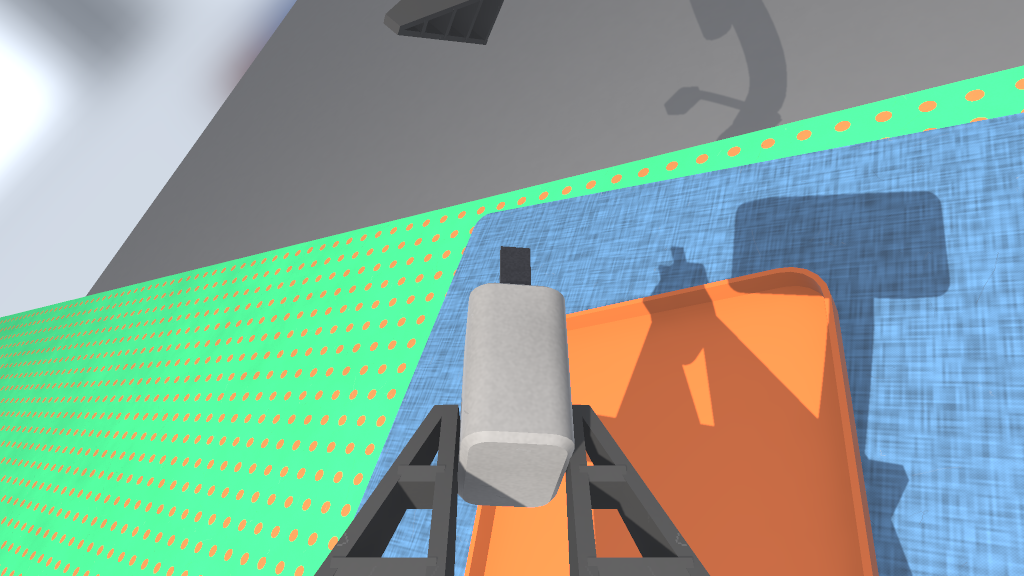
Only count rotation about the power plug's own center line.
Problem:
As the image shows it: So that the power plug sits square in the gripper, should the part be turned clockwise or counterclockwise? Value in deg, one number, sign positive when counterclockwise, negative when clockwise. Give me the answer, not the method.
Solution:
6
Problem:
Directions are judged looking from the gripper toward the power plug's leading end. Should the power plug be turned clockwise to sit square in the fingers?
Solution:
no
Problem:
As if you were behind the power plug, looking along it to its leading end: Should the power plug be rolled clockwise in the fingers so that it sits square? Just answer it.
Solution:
no
